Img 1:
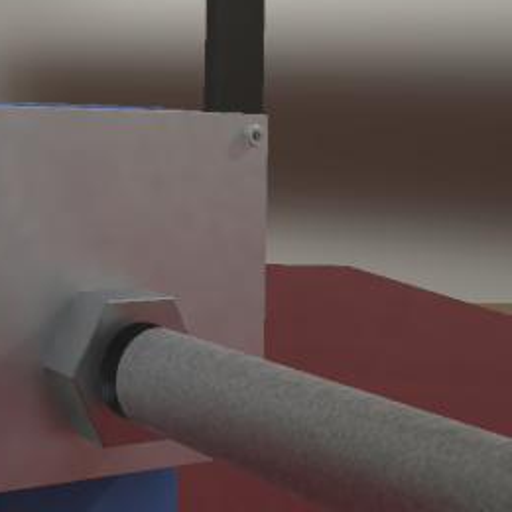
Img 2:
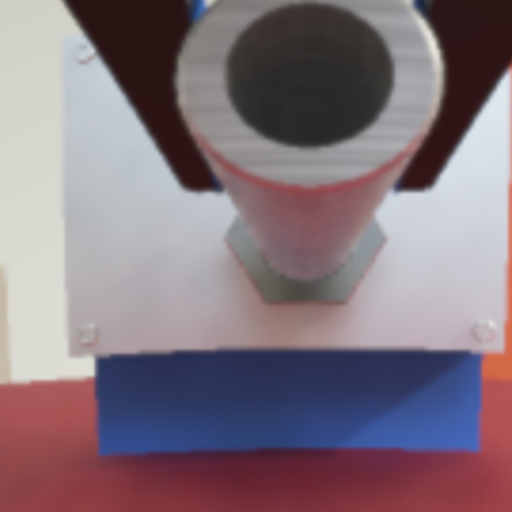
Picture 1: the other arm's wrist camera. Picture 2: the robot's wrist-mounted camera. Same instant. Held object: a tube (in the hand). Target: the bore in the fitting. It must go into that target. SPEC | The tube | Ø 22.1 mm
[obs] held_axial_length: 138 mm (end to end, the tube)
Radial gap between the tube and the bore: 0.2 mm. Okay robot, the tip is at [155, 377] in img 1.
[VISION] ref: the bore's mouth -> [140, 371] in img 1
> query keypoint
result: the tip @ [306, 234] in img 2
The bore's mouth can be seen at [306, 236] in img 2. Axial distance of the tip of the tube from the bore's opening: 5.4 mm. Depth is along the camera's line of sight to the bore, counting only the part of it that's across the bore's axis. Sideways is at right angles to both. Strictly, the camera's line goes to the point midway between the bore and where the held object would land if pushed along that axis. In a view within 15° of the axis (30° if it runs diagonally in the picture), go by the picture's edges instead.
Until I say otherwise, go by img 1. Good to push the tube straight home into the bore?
Yes. It's lined up and straight, so slide it straight in.
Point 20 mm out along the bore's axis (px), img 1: [201, 395]
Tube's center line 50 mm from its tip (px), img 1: [337, 447]
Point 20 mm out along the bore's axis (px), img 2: [306, 227]
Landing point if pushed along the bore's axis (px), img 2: [306, 236]
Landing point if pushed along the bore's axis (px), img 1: [140, 371]
